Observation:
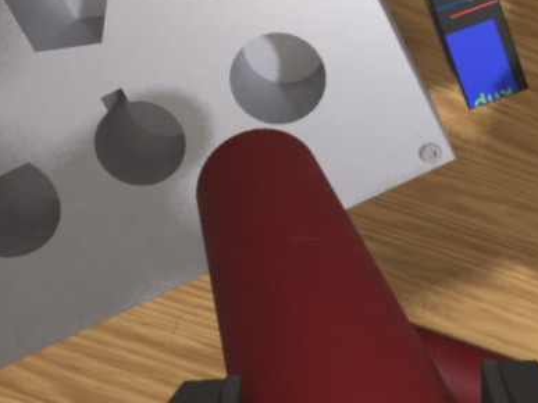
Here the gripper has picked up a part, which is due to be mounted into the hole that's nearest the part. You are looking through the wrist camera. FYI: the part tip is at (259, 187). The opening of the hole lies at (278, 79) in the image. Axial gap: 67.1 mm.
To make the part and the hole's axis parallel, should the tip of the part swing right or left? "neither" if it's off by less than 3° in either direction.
right

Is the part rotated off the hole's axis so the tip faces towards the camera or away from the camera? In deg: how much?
5° away

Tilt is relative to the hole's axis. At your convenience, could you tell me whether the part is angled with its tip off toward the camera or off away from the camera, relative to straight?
Away

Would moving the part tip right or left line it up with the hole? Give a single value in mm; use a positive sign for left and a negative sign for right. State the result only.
0.3

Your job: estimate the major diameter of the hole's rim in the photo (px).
97

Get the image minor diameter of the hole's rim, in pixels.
91

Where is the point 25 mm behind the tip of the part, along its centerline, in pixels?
(282, 250)

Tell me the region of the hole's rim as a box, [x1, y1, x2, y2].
[229, 32, 326, 124]

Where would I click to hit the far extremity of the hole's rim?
(270, 123)

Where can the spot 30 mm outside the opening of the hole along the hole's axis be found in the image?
(270, 119)

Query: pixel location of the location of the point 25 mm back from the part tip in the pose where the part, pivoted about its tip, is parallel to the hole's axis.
(247, 258)

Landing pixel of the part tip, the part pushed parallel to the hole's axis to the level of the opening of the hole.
(279, 76)
